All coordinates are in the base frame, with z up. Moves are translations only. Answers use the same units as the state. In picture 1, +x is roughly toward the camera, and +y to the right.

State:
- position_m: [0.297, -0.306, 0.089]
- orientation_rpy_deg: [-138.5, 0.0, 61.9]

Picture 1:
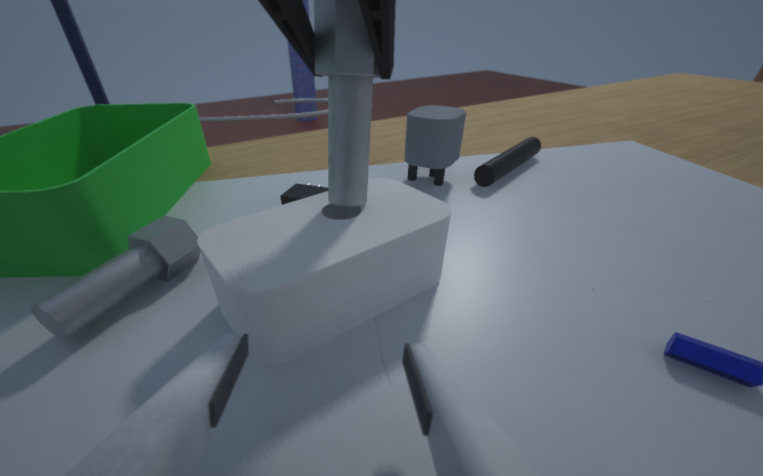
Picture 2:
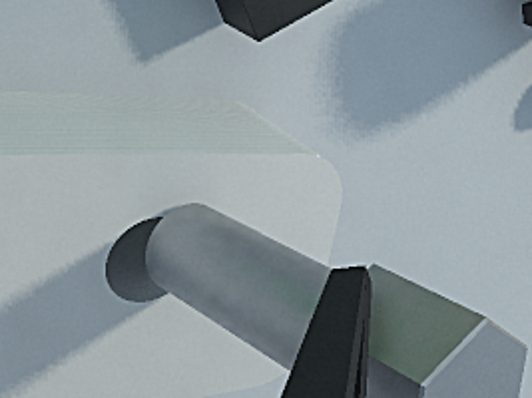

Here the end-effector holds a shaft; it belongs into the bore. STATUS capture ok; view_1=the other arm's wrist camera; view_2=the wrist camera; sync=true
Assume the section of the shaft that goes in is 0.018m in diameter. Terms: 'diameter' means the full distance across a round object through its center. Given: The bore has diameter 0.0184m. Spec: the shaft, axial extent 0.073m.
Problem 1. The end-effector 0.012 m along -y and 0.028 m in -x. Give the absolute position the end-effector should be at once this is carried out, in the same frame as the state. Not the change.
[0.269, -0.318, 0.089]

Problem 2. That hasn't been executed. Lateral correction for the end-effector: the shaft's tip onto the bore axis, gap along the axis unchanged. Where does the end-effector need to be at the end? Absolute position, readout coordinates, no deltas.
[0.303, -0.310, 0.089]
